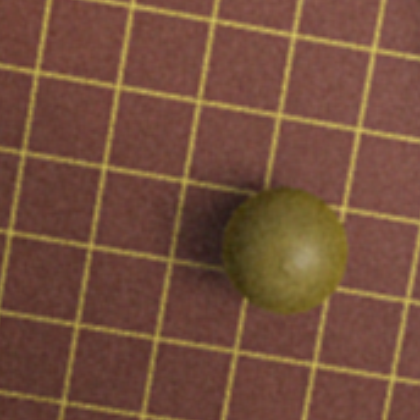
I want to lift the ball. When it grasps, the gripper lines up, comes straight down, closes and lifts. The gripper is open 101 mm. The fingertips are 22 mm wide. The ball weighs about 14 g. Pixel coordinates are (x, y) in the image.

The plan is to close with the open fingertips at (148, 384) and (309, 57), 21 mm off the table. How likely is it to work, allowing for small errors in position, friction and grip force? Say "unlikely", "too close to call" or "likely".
unlikely
